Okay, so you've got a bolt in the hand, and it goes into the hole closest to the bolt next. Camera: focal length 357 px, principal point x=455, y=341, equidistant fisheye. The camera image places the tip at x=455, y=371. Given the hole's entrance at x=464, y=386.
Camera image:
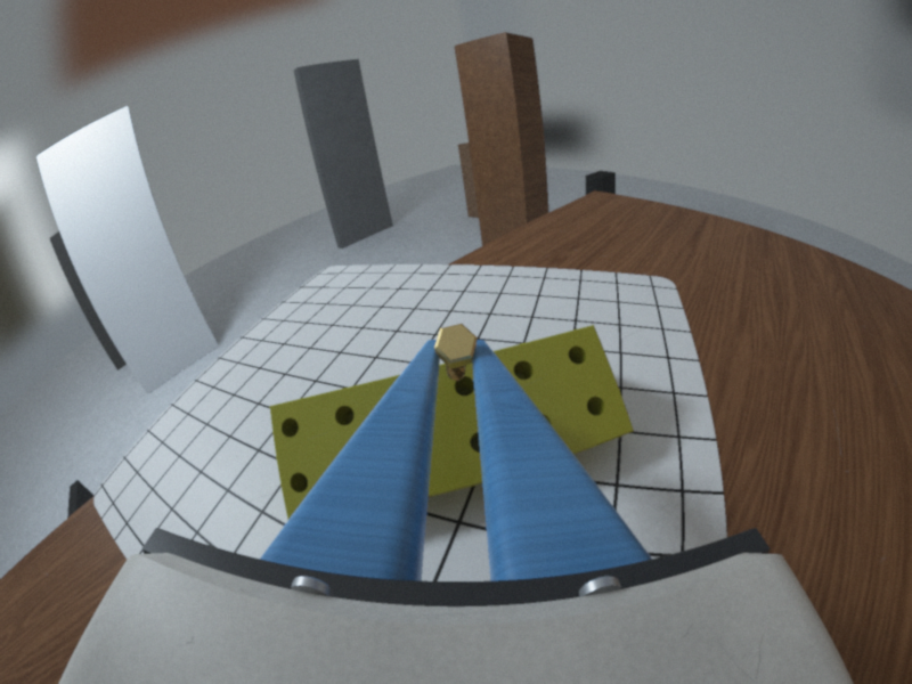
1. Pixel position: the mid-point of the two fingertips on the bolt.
x=455, y=347
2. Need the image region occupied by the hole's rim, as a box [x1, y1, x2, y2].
[454, 376, 474, 396]
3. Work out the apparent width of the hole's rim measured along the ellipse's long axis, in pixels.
21 px
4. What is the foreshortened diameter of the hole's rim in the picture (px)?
20 px
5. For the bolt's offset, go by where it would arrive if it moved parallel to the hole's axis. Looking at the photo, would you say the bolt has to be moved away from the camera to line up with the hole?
No
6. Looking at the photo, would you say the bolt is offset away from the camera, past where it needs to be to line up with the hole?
Yes
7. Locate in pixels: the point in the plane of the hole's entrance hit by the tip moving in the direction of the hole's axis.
x=455, y=378
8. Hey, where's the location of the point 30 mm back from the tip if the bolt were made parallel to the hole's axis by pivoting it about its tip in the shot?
x=455, y=344
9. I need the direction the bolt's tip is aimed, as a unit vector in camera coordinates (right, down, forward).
[0.00, 0.37, 0.93]
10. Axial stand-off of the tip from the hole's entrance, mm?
Can't tell exactly when looking along the axis: probably 0 to 17 mm. A side view would help.
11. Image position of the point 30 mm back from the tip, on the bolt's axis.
x=456, y=344
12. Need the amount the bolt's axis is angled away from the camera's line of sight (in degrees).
16.8 degrees
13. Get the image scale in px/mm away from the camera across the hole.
2.2
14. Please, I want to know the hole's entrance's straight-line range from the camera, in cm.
15.4 cm
